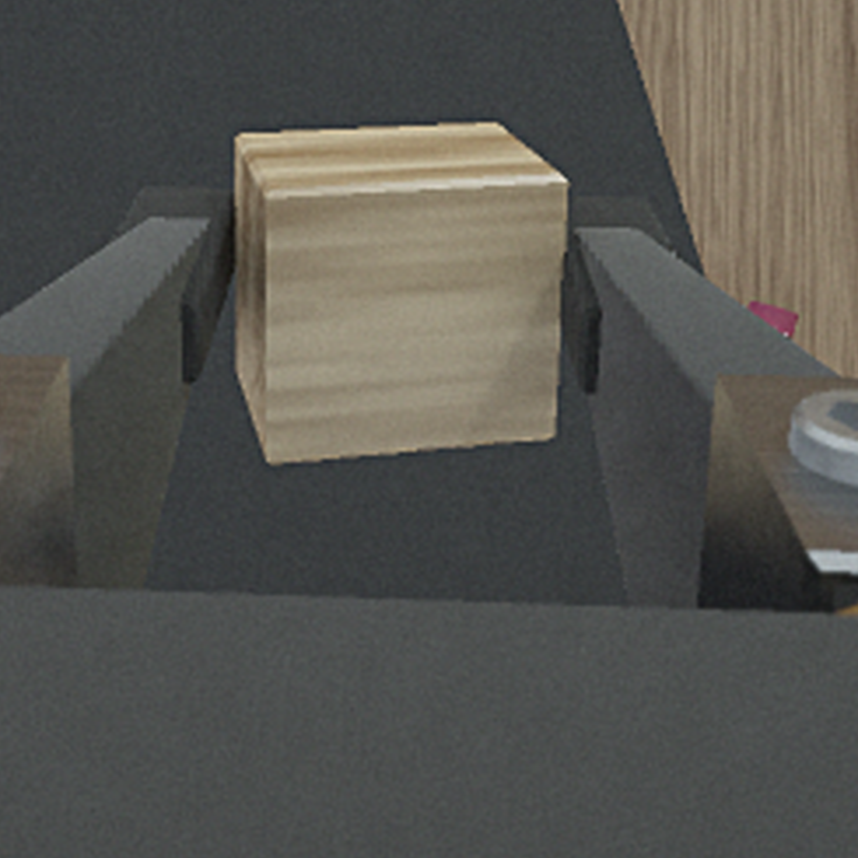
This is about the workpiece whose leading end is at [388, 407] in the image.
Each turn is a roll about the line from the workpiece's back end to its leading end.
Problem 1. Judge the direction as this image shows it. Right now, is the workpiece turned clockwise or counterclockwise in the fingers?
Counterclockwise
